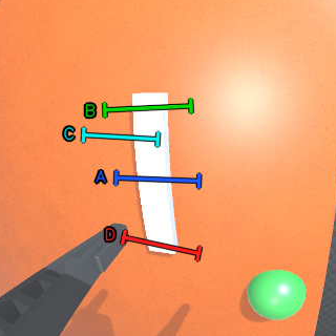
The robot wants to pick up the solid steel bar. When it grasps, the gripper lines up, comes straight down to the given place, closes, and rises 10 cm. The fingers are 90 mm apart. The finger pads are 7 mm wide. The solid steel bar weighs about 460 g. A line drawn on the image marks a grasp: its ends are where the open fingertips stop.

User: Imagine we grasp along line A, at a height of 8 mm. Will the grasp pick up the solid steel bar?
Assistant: Yes.
